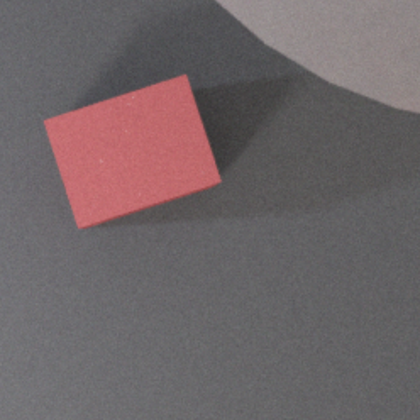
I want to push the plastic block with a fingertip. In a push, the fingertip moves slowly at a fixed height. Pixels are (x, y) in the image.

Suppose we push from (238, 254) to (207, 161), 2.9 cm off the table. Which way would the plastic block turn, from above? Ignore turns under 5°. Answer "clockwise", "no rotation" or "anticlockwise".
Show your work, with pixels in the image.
In the image, it goes mostly up.
The center of mass is at (132, 155).
The push's line passes right of the center of mass.
Pushing up, right of the center of mass, turns it counterclockwise.
Answer: anticlockwise
